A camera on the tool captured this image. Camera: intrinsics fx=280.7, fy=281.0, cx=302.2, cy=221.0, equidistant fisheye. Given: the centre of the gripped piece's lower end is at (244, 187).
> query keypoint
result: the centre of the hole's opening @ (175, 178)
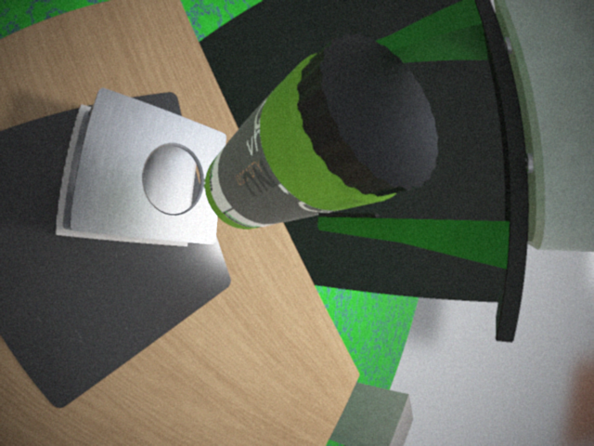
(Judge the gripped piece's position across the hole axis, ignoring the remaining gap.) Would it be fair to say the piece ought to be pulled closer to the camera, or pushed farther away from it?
pulled
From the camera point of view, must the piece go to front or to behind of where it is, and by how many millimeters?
To front, 2 mm
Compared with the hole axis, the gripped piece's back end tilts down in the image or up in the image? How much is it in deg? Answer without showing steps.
up, 11 degrees
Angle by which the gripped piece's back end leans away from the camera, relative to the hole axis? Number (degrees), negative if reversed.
-21
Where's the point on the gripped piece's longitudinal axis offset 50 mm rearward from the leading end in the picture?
(277, 167)
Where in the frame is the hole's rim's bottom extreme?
(181, 212)
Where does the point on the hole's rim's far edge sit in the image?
(202, 174)
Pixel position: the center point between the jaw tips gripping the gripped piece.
(321, 142)
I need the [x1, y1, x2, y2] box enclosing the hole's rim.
[144, 145, 202, 213]
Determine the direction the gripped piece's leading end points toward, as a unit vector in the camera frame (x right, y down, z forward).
[-0.53, 0.10, 0.84]
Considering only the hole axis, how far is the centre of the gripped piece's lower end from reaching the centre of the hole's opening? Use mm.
89 mm
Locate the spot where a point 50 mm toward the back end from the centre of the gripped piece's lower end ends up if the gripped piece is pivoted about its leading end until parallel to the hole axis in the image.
(304, 180)
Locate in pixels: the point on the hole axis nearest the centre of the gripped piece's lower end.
(238, 163)
